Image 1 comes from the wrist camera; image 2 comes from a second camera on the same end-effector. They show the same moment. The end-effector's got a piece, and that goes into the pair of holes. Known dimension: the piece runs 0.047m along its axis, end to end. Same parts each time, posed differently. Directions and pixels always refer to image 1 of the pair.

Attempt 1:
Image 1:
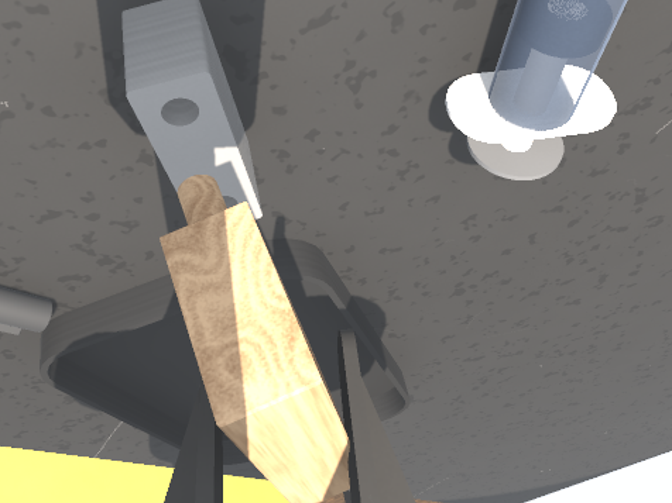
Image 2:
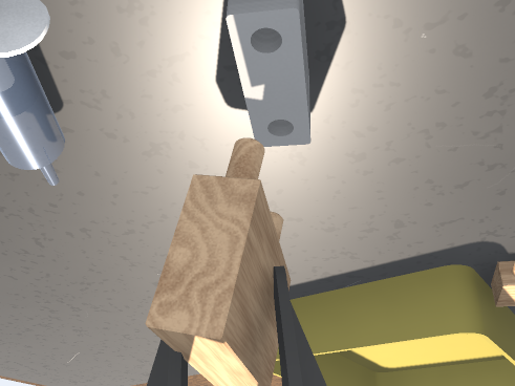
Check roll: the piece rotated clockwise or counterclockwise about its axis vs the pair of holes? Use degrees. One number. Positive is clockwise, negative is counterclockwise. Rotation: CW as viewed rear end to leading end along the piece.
-2

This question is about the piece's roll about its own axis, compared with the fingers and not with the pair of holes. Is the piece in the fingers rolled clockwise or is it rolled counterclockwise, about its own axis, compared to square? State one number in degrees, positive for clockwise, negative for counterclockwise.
-12

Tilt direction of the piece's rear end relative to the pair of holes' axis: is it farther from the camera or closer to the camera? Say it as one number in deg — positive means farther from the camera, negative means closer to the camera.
-3

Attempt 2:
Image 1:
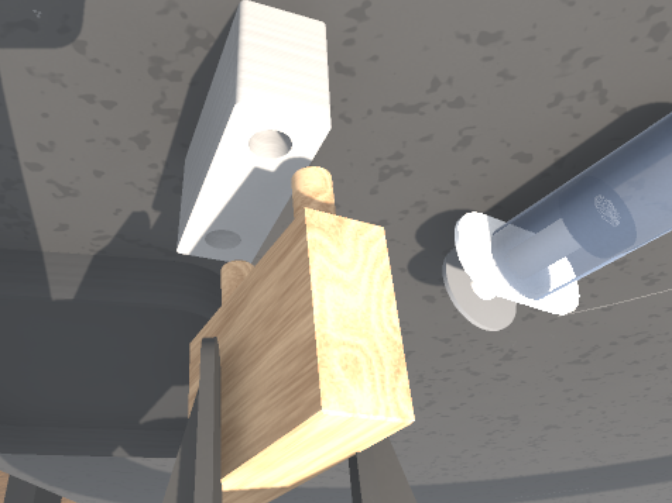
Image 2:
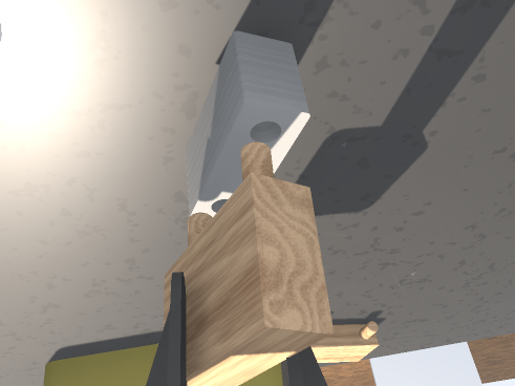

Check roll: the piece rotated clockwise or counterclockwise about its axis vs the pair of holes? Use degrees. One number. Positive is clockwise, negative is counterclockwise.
7

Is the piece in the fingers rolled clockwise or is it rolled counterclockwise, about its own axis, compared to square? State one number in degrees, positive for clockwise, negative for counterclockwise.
27

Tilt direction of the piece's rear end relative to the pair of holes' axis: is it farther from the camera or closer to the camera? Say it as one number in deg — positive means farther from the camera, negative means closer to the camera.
-1

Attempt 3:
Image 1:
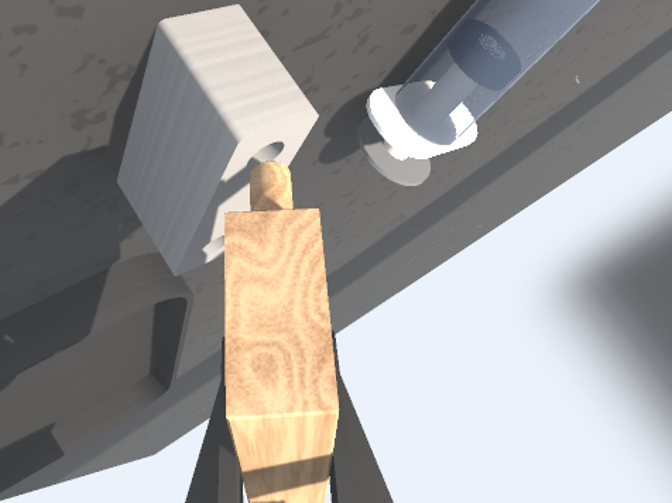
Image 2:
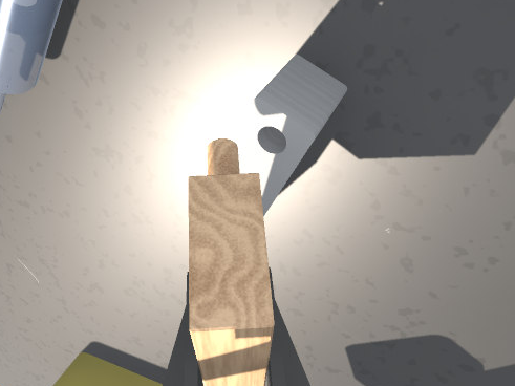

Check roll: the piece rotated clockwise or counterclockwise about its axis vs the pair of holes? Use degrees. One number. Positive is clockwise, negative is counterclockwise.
-19

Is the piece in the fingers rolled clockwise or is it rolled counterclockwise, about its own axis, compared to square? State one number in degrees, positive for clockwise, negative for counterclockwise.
0

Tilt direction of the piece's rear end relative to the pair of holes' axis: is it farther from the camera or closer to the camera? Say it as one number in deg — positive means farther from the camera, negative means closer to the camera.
-23

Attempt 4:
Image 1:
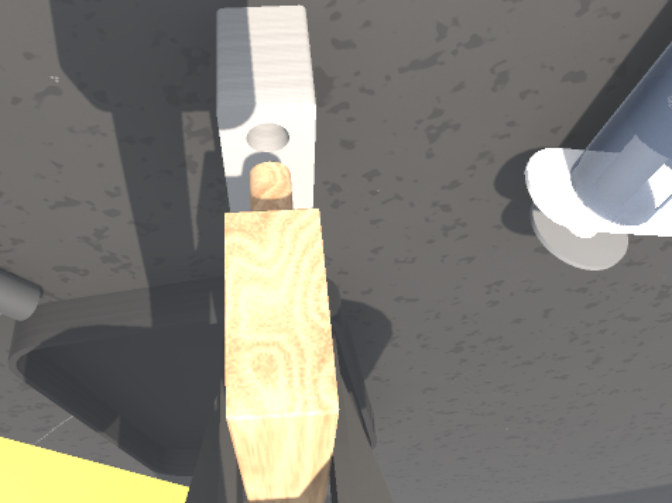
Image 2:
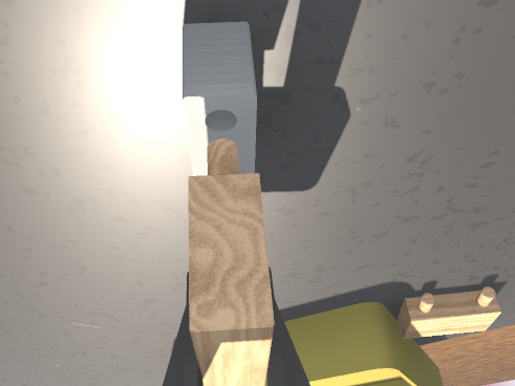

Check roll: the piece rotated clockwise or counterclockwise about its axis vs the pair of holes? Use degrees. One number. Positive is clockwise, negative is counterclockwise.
0

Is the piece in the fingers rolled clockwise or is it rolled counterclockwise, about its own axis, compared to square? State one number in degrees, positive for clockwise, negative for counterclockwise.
0

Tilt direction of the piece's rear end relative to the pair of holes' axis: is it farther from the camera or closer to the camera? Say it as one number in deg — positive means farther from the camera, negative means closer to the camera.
0
